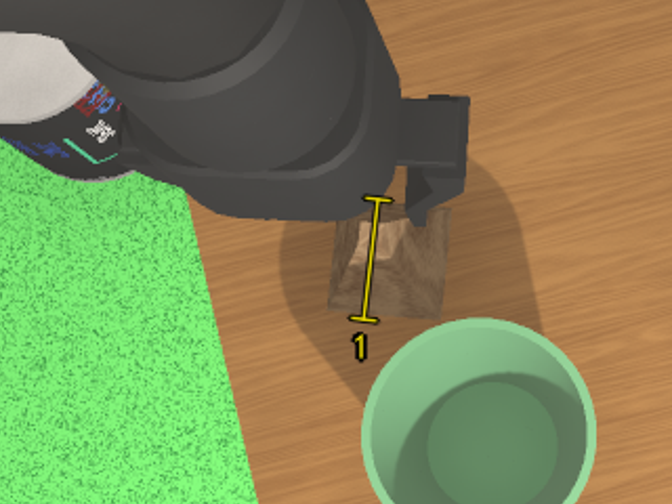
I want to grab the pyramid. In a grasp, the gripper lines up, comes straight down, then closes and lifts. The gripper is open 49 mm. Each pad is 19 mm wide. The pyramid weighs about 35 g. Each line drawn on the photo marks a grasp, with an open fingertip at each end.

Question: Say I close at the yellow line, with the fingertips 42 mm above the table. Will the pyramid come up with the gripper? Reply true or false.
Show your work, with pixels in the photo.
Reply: Open fingertips: (363, 319) and (378, 199)
Way in: clear.
The fingers overlap it by 19 mm from their tips.
Width at the pads: 21 mm
Once gripped, the pads press on it about 20° from head-on.
Weight: about 35 g
Center of mass: (384, 251), 2 mm horizontally from the middle of where it's gripped
The pads can hold that.
Answer: true
